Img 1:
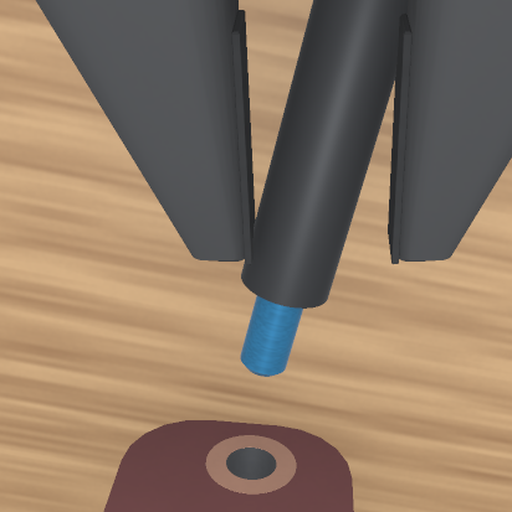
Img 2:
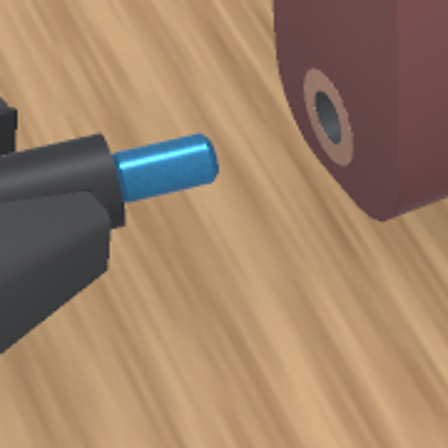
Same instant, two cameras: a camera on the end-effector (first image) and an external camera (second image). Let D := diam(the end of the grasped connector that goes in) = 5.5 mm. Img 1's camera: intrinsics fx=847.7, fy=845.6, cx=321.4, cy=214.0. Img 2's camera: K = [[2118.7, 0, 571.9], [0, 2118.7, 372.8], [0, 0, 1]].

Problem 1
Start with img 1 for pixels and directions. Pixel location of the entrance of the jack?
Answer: [251, 463]

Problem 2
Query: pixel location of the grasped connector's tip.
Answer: [261, 367]

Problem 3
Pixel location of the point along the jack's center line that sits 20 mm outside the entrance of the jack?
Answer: [263, 320]

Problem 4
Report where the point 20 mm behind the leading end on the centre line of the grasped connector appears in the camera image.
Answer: [305, 213]

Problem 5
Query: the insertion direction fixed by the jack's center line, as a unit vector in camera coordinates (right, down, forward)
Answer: [-0.10, 0.92, 0.37]

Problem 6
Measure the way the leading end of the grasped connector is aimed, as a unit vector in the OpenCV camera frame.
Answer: [-0.26, 0.90, 0.35]

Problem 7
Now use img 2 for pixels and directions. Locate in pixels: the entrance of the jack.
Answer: [328, 117]

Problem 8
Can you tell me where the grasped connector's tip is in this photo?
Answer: [213, 156]

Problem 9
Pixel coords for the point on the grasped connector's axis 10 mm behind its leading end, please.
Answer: [121, 177]

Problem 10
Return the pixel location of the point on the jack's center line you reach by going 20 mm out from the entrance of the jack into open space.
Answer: [160, 175]

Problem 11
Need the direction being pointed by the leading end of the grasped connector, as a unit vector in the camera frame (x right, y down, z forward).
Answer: [0.92, -0.26, 0.31]

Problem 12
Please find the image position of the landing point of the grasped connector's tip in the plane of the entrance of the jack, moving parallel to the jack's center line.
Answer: [327, 116]

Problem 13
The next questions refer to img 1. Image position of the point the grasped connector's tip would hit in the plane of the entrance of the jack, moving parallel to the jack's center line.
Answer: [253, 463]

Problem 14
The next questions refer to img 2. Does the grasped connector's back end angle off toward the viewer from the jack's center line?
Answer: no

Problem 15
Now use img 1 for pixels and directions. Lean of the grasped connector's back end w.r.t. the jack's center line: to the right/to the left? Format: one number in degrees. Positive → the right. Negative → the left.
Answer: 10

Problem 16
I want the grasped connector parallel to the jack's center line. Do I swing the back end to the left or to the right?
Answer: left
